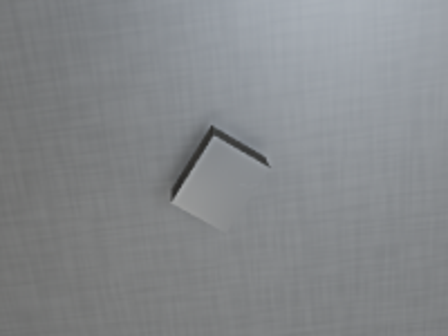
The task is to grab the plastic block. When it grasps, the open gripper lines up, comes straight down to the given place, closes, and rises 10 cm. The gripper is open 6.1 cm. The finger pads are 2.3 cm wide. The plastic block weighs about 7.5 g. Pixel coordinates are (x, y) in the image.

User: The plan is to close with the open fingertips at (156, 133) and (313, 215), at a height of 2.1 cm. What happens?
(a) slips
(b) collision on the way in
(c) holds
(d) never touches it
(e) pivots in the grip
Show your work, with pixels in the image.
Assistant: Way in: clear.
Between the pads: nothing. They close 0.8 cm short of it.
Answer: d
